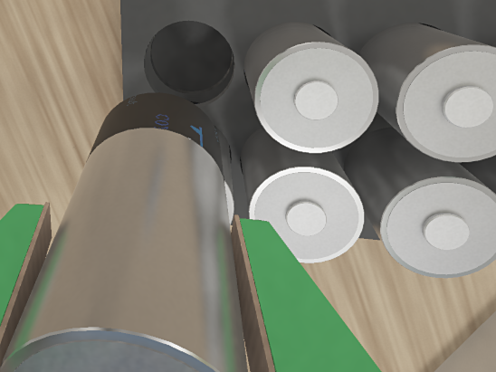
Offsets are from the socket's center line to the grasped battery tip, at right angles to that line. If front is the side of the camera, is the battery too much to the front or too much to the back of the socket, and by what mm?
Too much to the back, 11.5 mm.
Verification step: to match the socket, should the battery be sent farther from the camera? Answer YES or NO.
NO
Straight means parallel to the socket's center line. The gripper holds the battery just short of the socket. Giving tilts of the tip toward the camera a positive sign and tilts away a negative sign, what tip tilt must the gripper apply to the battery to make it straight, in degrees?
-5°
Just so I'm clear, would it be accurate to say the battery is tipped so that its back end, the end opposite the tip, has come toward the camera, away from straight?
No
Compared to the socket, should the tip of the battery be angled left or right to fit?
Right.
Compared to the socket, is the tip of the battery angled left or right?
Left.
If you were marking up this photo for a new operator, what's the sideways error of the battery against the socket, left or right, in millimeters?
Left, 2.6 mm
